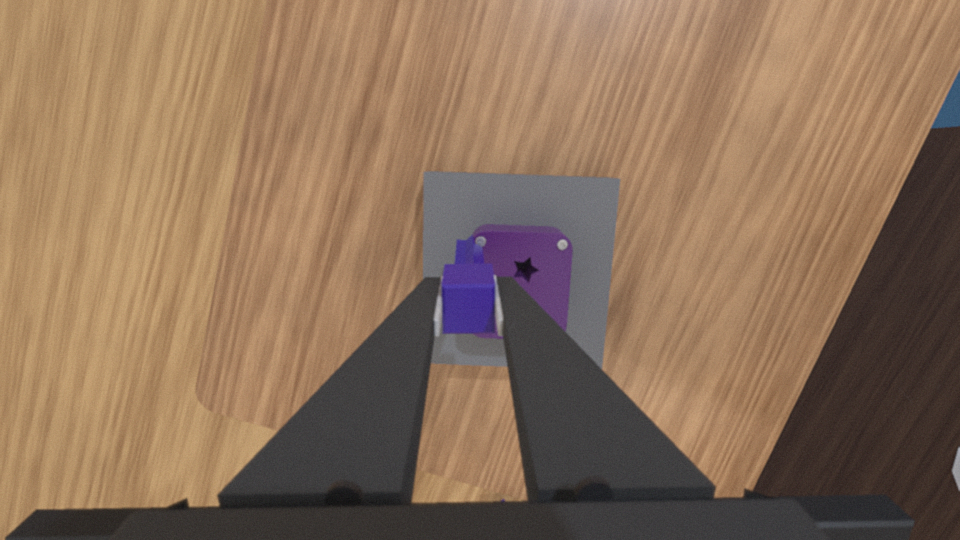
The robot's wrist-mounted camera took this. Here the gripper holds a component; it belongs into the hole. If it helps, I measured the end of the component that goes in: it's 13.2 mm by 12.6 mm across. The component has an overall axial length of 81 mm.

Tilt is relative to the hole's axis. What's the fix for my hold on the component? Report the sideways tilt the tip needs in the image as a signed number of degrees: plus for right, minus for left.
3°
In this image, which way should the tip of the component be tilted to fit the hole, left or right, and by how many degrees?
Right, 3 degrees
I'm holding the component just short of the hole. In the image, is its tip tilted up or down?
Up
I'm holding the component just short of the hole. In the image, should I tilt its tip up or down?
Down
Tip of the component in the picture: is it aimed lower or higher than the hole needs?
higher
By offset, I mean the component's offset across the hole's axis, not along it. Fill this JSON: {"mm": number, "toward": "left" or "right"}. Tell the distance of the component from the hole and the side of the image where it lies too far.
{"mm": 28.2, "toward": "left"}
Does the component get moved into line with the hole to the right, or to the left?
right
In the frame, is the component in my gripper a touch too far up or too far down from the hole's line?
up
